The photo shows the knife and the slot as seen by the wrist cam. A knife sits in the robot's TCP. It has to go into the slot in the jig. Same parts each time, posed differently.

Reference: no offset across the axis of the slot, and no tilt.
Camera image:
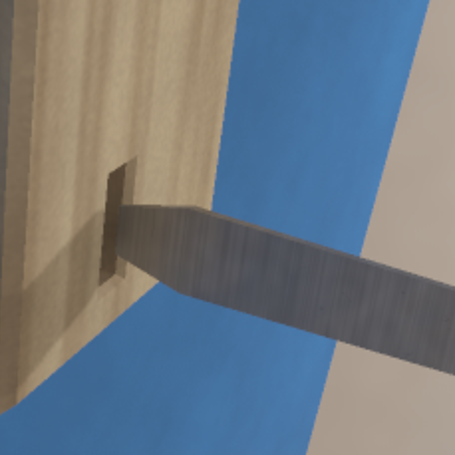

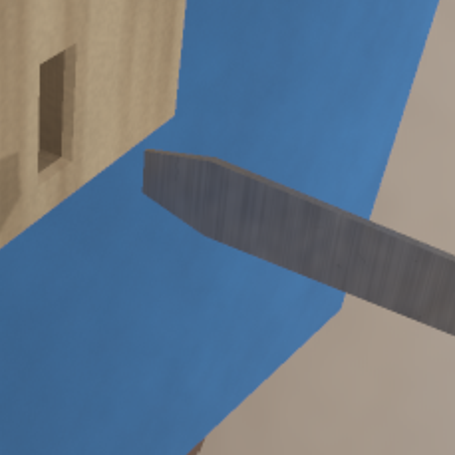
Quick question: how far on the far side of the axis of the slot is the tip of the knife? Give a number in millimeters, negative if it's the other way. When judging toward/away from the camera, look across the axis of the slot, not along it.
1.7
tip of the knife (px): (144, 170)
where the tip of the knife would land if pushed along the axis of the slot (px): (55, 134)

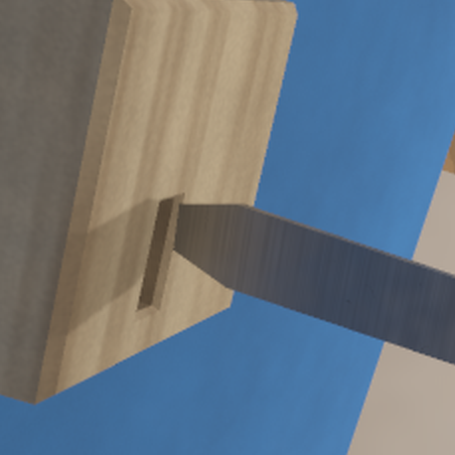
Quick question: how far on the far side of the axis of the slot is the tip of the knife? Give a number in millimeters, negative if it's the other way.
-1.0
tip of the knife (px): (177, 226)
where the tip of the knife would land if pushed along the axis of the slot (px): (168, 223)

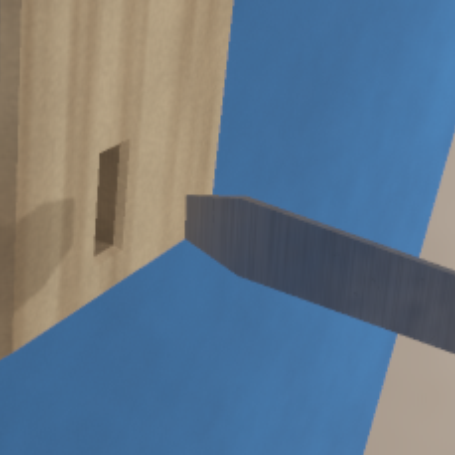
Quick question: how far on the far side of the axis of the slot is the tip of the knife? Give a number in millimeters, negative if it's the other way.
-2.3
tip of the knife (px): (186, 216)
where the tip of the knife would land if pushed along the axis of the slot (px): (106, 190)

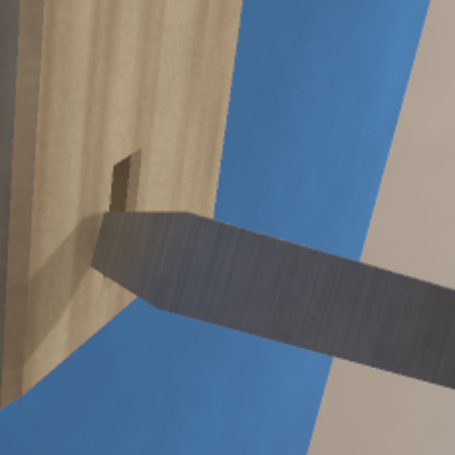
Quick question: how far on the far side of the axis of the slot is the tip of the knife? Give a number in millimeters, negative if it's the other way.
-4.9
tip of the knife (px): (98, 239)
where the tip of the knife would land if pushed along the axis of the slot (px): (96, 238)

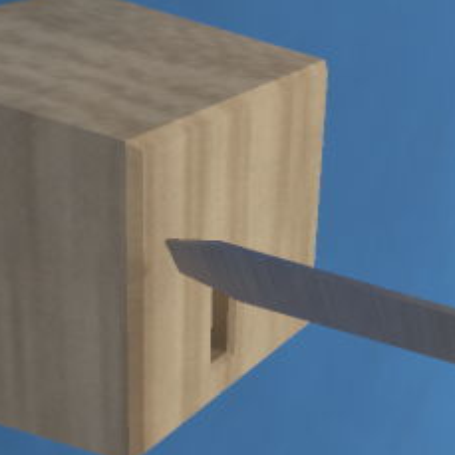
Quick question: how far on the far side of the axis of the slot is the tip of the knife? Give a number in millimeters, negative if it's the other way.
-24.8
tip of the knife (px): (173, 255)
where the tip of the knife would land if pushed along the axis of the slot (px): (150, 248)

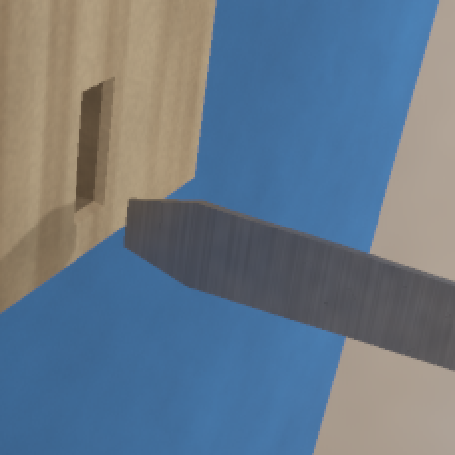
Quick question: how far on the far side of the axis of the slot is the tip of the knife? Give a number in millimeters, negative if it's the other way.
4.0
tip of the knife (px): (127, 222)
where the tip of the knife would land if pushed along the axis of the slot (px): (89, 210)

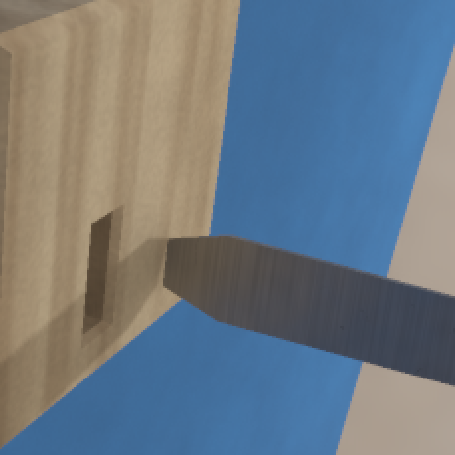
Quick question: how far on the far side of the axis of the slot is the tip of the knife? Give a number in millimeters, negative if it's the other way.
14.3
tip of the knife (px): (166, 262)
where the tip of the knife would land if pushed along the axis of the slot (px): (162, 261)
